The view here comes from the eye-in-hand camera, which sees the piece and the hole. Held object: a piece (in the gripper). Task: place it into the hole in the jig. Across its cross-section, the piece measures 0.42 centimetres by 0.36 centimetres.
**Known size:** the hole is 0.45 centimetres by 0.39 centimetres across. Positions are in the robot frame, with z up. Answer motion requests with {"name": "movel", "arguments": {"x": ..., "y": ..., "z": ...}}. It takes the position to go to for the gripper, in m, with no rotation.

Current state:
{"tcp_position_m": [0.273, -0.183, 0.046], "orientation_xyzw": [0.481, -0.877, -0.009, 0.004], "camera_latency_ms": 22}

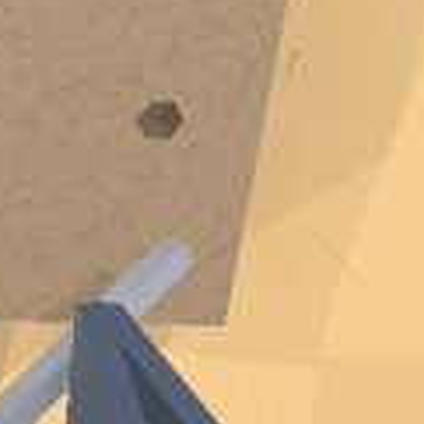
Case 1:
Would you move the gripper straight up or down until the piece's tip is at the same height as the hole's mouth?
{"name": "movel", "arguments": {"x": 0.273, "y": -0.183, "z": 0.033}}
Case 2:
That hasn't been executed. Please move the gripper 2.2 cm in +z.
{"name": "movel", "arguments": {"x": 0.273, "y": -0.183, "z": 0.068}}
